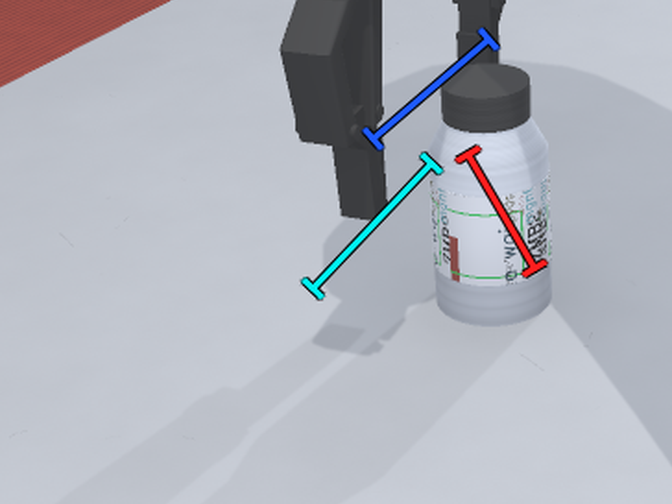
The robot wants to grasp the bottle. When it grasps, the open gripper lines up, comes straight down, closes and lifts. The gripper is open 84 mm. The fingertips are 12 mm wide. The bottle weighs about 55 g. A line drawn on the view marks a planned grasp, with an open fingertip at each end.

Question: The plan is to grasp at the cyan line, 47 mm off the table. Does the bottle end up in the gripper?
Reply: No
